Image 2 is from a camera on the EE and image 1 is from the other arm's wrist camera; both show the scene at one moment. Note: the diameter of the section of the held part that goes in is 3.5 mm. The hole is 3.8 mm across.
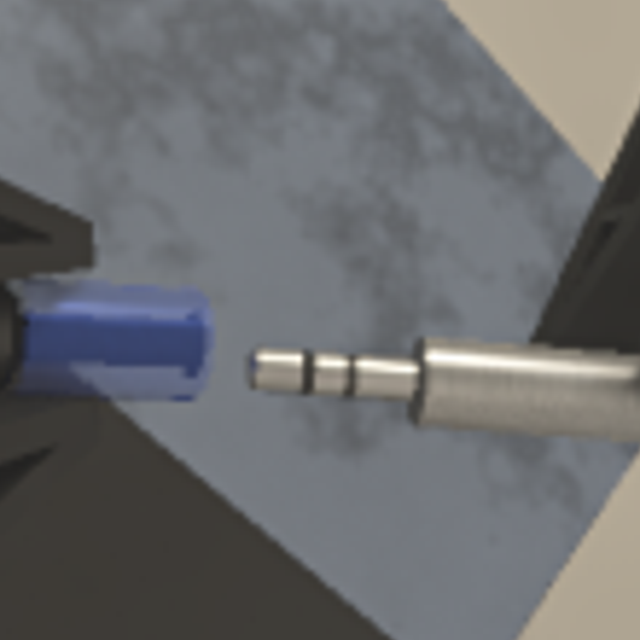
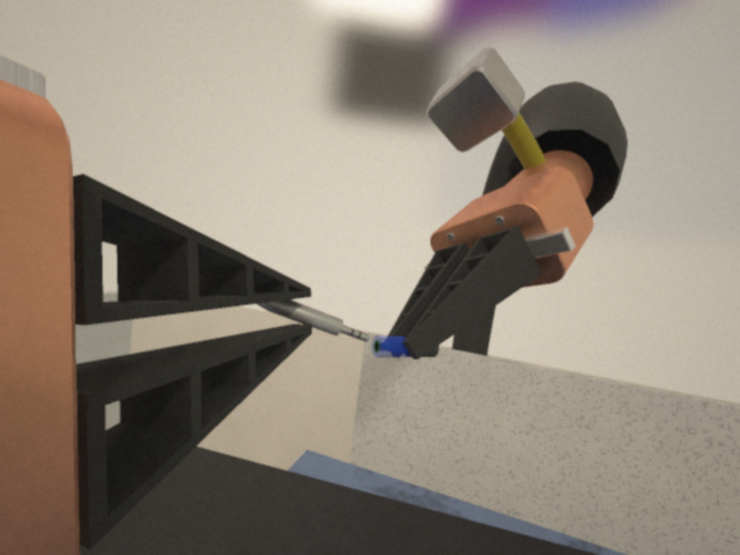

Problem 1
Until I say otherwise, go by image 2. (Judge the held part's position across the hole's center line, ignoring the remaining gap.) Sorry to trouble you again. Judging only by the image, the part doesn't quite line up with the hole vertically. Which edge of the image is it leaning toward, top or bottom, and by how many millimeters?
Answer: Top, 3 mm
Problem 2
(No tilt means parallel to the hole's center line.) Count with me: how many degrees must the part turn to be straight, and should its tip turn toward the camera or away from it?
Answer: 2 degrees, away from the camera.
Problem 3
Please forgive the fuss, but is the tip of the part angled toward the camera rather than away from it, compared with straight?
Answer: Yes
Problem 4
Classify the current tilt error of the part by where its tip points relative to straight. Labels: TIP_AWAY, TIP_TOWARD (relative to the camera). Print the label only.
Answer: TIP_TOWARD
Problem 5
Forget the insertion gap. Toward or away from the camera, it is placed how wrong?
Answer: Too far away from the camera
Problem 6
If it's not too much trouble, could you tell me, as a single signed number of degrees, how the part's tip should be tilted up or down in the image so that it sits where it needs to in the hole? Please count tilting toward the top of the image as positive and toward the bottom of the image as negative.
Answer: +17°
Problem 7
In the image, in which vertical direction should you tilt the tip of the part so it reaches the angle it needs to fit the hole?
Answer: Up
